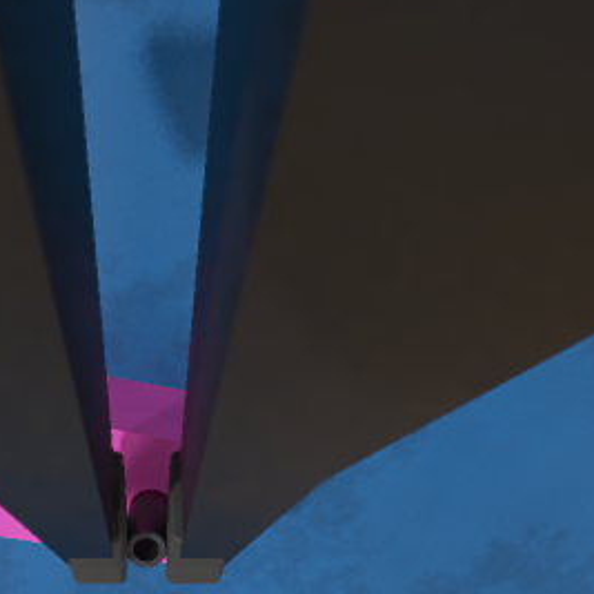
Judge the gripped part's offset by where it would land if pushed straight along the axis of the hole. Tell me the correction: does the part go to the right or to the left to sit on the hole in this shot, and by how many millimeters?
To the right, 1 millimeter
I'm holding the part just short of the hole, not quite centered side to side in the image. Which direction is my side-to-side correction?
Rightward.
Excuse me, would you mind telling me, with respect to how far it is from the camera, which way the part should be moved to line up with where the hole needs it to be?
Farther from the camera
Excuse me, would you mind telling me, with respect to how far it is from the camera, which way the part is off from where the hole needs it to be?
Too near the camera
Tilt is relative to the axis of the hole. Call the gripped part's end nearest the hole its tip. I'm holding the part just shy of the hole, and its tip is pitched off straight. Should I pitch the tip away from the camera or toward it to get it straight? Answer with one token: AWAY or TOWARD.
TOWARD
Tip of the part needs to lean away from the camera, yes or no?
No
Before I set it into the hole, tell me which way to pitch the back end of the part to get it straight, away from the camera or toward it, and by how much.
Away from the camera by 6°
